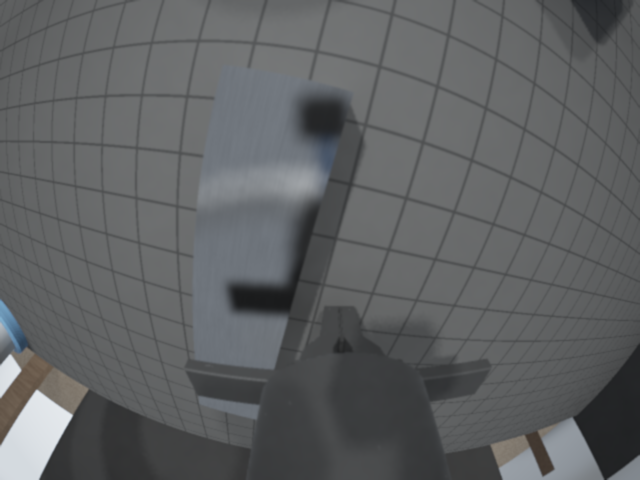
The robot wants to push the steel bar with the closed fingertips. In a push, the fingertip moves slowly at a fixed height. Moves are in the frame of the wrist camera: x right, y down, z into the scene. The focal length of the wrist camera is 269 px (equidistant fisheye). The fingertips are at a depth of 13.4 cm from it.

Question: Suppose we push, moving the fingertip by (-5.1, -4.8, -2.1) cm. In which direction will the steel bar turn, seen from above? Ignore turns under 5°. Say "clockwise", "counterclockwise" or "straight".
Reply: counterclockwise
